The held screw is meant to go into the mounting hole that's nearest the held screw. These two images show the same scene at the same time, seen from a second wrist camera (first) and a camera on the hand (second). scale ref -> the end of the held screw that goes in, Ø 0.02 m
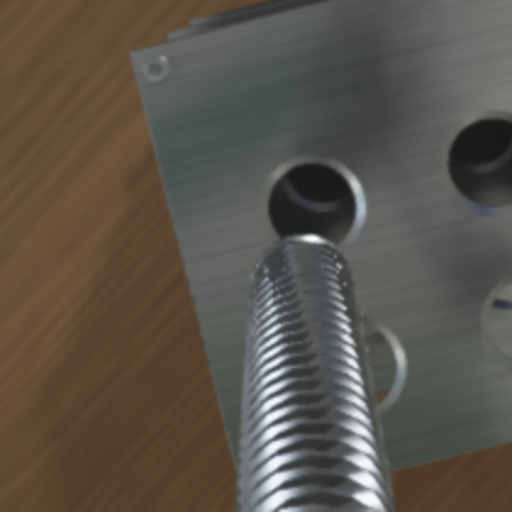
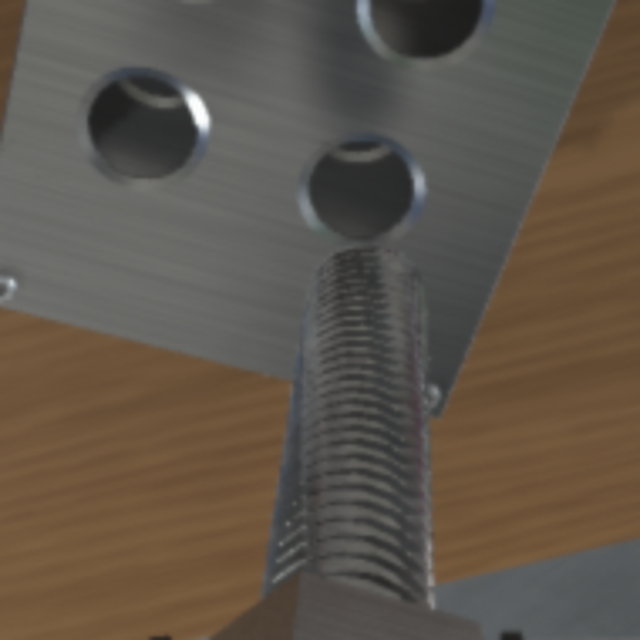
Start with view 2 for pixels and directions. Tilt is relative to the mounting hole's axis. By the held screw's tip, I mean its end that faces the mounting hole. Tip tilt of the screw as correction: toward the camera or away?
As correction, the tip should be tilted 6° toward the camera.
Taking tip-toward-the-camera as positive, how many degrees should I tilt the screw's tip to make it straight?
6 degrees
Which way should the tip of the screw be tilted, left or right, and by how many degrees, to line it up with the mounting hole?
Left, 2 degrees
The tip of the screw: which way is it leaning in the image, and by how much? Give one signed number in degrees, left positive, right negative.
-2°
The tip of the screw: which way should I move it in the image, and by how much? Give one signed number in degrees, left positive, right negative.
2°
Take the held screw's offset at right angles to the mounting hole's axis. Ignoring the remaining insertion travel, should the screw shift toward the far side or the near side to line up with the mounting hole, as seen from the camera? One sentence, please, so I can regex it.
It should shift toward the far side.
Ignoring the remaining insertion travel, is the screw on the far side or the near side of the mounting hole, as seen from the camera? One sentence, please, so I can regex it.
It is on the near side.
